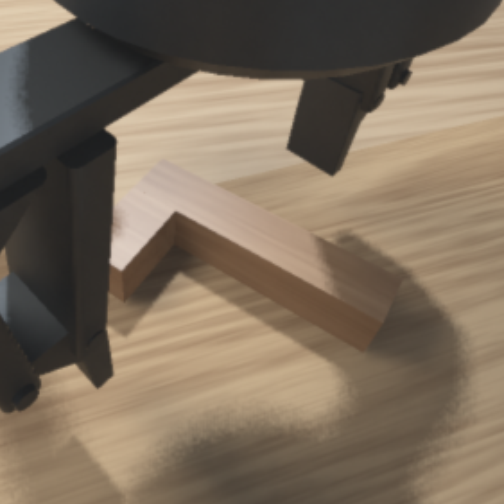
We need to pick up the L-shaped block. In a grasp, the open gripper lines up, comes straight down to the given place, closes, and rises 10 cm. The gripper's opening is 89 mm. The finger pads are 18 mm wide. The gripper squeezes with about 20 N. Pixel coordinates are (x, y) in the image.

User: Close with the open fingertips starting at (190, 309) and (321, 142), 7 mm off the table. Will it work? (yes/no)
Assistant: yes
